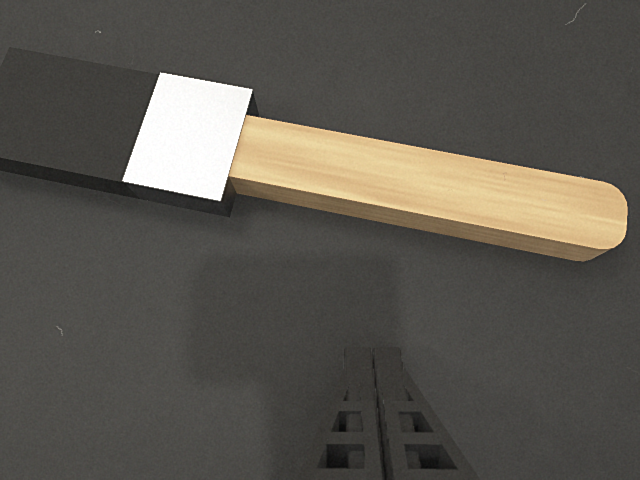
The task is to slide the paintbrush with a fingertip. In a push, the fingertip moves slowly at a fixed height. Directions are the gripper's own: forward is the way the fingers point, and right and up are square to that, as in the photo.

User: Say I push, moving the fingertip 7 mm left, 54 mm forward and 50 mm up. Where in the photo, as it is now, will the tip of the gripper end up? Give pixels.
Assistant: (341, 91)

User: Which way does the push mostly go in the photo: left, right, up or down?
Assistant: up

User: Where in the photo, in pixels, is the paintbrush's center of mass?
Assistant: (253, 157)

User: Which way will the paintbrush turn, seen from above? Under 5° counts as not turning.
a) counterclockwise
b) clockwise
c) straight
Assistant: a
